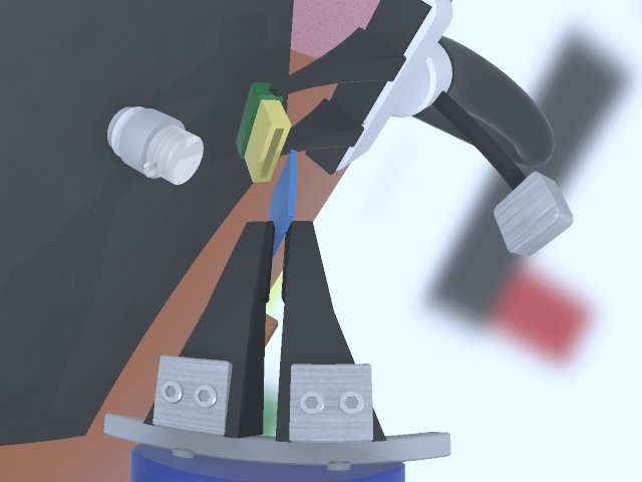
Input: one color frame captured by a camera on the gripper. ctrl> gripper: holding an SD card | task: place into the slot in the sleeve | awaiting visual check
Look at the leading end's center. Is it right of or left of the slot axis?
Right
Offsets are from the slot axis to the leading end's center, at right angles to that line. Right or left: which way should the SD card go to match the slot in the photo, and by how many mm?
Left, 1.7 mm
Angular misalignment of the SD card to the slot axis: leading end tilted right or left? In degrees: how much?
17 degrees right
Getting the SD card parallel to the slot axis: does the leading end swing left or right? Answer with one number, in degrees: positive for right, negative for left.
-17
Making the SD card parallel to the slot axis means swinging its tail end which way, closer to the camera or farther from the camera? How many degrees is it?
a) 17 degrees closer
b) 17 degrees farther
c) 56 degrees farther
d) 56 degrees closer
b
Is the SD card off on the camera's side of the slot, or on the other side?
the other side
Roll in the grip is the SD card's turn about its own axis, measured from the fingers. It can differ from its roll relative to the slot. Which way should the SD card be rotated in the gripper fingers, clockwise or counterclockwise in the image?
Counterclockwise
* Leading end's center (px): [283, 174]
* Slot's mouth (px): [270, 155]
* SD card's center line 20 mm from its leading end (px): [280, 212]
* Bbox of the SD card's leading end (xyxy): [271, 148, 297, 196]
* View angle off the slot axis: 49 degrees
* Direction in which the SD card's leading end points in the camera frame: [-0.03, -0.77, 0.64]
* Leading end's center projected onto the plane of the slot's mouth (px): [280, 166]
